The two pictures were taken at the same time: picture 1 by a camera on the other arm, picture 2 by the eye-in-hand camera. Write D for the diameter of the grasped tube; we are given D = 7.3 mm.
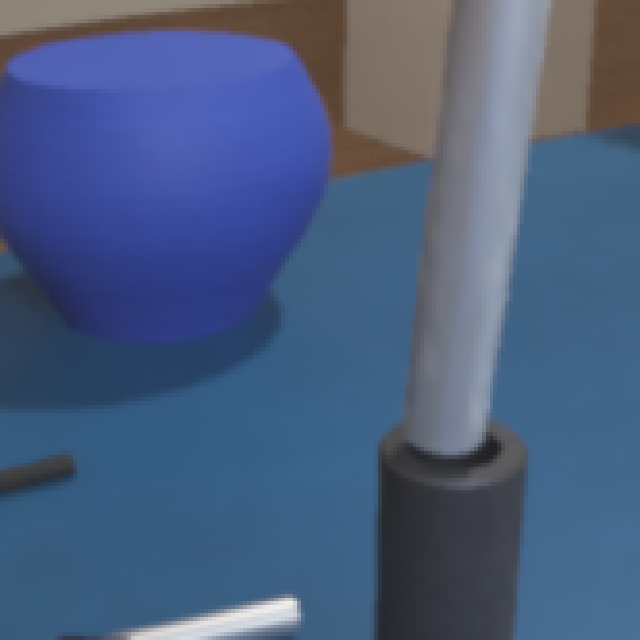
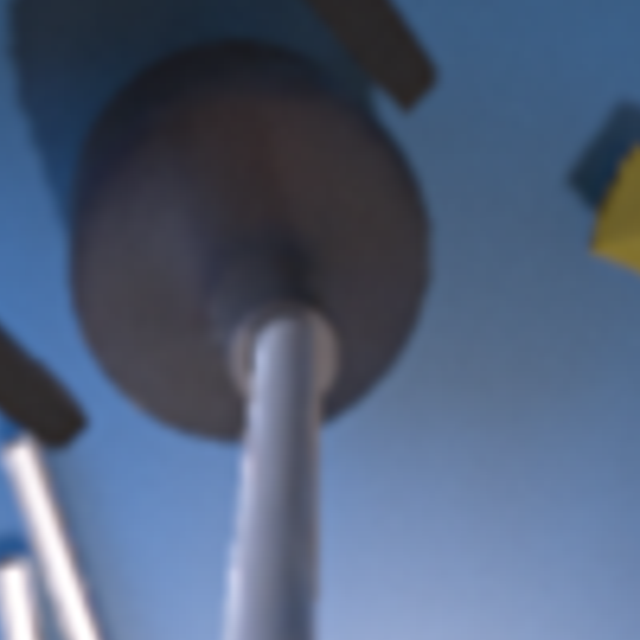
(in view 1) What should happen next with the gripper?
Swing the grasped tube's tail end 4 degrees to the left and 4 degrees further from the camera, pivoting on its tip. Move the grasped tube 1.1 mm to the right and 1.0 mm further from the camera. Then slide it straight in.
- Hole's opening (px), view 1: [454, 445]
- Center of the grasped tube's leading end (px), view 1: [442, 431]
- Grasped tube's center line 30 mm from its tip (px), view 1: [488, 98]
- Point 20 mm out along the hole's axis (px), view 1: [465, 229]
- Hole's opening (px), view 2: [285, 359]
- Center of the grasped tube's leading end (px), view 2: [288, 350]
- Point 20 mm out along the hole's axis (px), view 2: [301, 402]
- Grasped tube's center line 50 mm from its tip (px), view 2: [281, 471]
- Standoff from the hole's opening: 1.9 mm
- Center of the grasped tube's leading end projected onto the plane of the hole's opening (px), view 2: [286, 347]
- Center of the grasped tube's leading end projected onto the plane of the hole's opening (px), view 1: [441, 450]
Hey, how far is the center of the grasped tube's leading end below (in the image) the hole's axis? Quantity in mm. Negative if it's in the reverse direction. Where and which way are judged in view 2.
-1.5
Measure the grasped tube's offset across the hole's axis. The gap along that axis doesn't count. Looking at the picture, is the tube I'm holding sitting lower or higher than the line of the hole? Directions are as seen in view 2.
higher
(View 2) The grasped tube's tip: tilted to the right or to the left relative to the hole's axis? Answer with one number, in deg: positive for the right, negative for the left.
6
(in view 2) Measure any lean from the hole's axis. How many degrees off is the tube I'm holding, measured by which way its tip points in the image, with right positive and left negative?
6°
